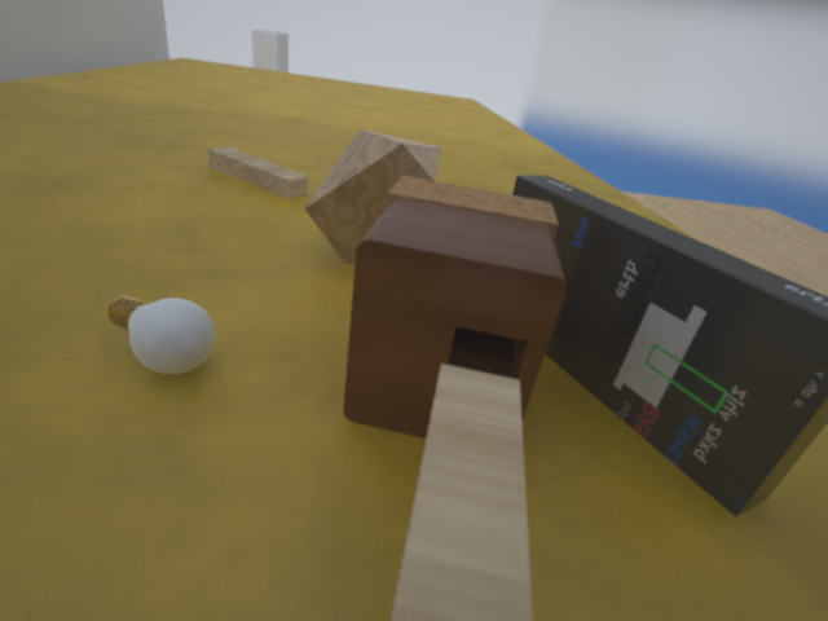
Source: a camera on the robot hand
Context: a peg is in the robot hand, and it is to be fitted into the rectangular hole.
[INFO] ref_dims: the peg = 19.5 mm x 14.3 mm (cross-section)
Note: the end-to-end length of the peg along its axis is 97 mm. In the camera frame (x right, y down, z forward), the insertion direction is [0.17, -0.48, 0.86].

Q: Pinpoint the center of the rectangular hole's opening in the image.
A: [486, 356]

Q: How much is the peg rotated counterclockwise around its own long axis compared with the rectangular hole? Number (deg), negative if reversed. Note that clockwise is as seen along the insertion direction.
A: 0

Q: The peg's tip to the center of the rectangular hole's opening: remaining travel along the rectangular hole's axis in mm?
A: 17 mm

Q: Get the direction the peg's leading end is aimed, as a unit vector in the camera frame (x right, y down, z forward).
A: [0.16, -0.48, 0.86]

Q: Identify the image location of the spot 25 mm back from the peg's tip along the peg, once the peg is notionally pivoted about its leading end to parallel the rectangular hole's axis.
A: [468, 465]

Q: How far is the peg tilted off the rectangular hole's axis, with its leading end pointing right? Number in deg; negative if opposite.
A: 0

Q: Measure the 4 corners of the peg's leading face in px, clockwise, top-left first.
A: [445, 365], [513, 380], [502, 415], [438, 401]

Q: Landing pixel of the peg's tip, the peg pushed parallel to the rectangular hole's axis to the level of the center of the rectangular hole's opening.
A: [477, 354]

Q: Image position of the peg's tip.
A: [474, 391]

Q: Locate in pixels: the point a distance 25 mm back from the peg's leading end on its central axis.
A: [468, 466]

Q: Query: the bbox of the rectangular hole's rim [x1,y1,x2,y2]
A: [446, 327, 528, 384]
